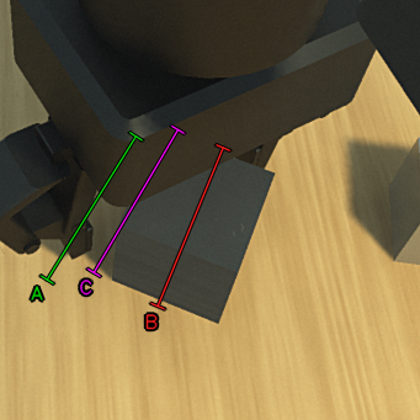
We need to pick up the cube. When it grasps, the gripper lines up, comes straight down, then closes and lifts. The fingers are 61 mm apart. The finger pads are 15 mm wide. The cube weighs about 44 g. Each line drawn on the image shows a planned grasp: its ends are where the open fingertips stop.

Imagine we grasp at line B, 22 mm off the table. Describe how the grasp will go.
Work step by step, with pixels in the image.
Open fingertips: (157, 306) and (223, 147)
Way in: clear.
The fingers overlap it by 14 mm from their tips.
Width at the pads: 36 mm
Once gripped, the pads press on it head-on.
Weight: about 44 g
Center of mass: (190, 228), 1 mm horizontally from the middle of where it's gripped
The pads can hold that.
Answer: It's held firmly, and lifts cleanly.
